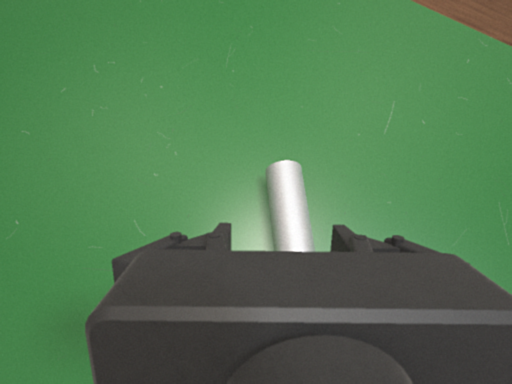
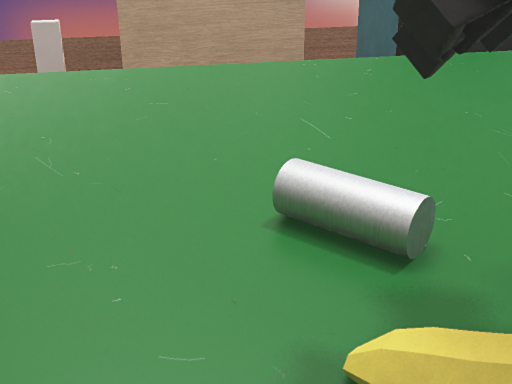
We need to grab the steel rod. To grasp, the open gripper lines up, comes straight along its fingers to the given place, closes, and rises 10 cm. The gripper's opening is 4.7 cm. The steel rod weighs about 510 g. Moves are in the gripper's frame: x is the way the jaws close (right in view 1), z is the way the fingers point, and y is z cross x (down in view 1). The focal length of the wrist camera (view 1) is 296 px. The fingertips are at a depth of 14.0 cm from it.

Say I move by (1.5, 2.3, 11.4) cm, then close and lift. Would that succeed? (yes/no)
yes

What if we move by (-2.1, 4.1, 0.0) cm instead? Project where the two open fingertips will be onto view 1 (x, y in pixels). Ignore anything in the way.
(190, 315) and (282, 316)

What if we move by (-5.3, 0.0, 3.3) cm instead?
(142, 216) and (224, 217)
